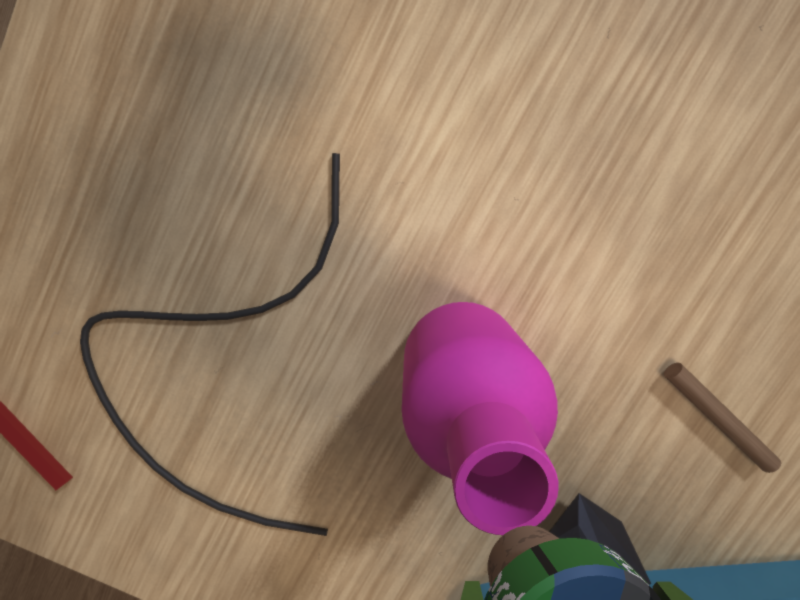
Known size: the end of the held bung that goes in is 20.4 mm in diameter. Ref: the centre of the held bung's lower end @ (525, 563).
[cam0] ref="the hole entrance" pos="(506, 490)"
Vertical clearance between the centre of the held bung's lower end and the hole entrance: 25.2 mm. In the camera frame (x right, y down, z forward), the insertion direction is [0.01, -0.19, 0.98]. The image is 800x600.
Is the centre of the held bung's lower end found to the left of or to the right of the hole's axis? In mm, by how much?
1.1 mm left

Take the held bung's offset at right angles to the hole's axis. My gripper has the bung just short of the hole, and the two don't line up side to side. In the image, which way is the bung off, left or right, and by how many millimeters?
Left, 1.1 mm

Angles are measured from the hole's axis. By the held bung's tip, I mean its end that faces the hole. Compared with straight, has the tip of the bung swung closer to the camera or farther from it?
farther

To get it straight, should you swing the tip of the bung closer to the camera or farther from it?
closer

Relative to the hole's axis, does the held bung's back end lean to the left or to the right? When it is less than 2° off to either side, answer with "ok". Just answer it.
right

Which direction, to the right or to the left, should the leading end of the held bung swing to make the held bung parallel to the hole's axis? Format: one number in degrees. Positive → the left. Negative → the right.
-10
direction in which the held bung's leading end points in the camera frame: [-0.13, -0.06, 0.99]
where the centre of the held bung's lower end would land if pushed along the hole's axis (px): (501, 489)
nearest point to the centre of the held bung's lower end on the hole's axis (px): (531, 564)
